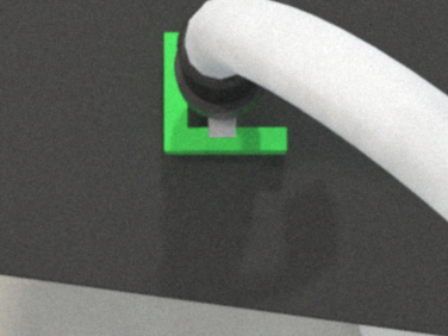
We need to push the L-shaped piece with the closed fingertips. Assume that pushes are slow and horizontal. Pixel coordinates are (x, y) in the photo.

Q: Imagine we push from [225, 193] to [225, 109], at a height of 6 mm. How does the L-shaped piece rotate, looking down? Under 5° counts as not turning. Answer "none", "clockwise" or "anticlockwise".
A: anticlockwise
